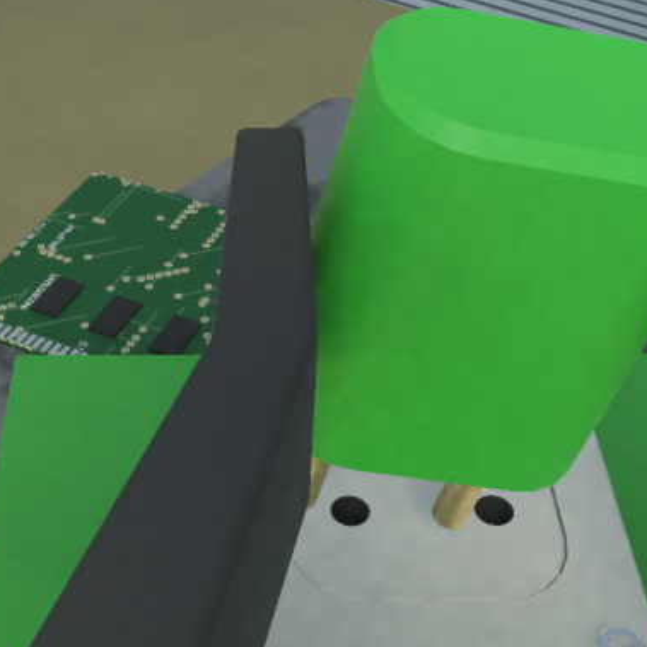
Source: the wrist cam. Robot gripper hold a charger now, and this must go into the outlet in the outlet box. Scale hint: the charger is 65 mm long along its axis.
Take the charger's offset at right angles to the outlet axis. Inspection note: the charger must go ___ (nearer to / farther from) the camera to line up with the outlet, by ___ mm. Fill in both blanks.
Farther from, 8.9 mm

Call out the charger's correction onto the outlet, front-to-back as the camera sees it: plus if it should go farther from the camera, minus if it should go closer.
+8.9 mm

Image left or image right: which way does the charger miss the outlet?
Image left

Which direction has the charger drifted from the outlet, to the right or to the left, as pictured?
It has drifted to the left.

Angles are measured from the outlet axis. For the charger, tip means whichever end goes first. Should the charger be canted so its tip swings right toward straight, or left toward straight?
Right

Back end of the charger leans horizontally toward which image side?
Right

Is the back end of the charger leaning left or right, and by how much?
Right, 12°

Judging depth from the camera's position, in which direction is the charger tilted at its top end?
Toward the camera's position

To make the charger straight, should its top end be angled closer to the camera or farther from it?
It should be angled farther from the camera.
